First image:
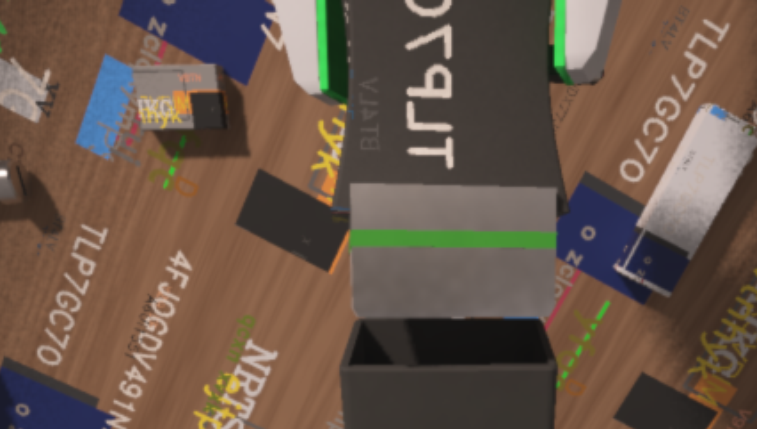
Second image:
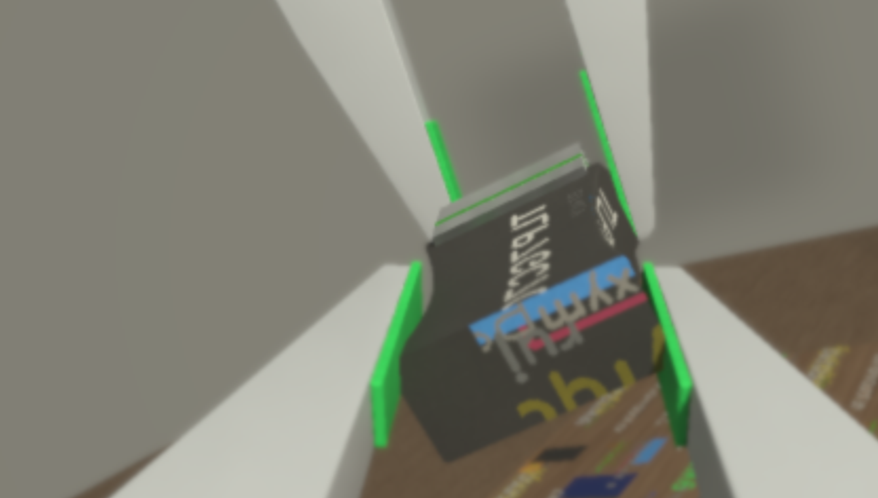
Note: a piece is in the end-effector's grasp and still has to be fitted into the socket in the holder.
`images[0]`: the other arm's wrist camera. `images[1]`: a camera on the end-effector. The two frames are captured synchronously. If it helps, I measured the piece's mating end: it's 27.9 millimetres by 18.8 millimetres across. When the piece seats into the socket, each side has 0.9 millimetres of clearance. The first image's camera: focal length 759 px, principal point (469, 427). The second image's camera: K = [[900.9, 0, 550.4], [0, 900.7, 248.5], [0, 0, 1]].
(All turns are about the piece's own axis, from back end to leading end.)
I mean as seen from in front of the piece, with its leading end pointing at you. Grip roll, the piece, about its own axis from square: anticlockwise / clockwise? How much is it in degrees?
clockwise, 26.9°

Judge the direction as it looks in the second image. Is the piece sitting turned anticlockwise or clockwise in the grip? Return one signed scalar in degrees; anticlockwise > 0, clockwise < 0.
26.9

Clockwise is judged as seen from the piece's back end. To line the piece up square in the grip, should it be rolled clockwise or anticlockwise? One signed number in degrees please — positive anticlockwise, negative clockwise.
-26.9

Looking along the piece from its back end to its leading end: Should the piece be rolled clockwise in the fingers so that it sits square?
yes
